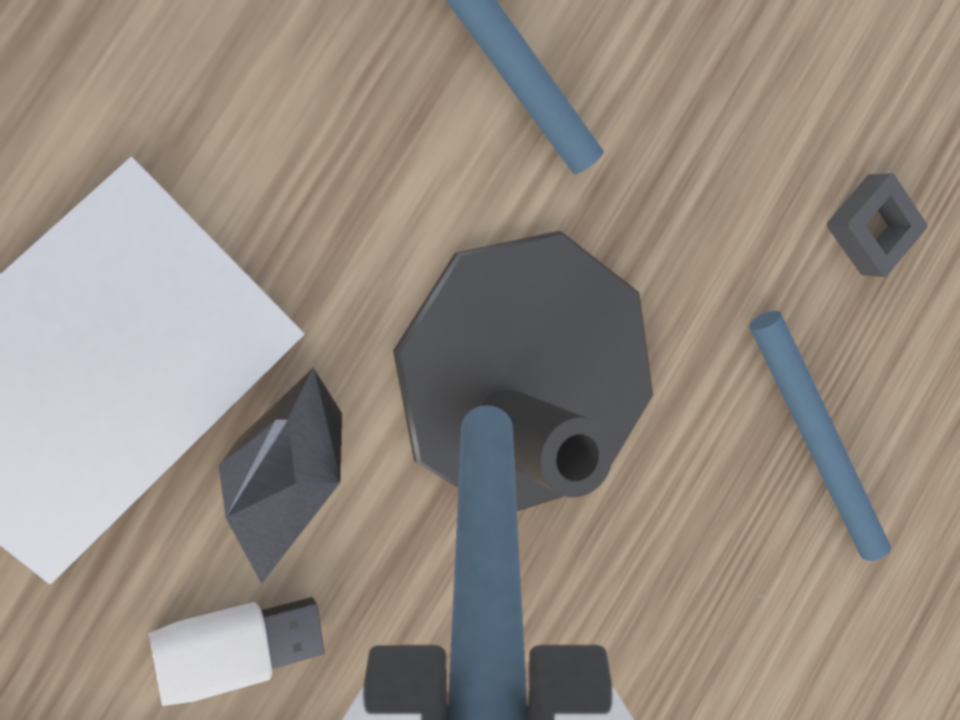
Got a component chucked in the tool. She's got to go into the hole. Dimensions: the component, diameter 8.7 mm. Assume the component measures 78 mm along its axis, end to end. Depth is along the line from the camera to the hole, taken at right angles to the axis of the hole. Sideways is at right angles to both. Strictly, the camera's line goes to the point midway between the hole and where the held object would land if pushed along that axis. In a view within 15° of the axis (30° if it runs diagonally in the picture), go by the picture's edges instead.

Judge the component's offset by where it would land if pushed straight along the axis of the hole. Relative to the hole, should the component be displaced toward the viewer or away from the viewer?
Away from the viewer

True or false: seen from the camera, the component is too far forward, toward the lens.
True

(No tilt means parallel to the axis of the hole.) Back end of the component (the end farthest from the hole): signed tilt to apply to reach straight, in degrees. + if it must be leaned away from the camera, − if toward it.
13°

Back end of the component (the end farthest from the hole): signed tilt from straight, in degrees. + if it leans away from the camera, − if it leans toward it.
-13°

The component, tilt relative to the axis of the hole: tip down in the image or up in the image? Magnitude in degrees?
up, 24°

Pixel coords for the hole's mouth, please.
(577, 457)

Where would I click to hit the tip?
(486, 428)

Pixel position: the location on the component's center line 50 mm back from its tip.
(487, 615)

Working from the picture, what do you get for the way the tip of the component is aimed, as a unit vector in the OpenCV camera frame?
[0.00, -0.39, 0.92]

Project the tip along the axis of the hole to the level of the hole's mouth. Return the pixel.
(445, 408)

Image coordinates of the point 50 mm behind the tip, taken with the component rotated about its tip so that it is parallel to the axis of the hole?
(645, 508)

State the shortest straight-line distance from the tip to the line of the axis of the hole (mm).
30 mm
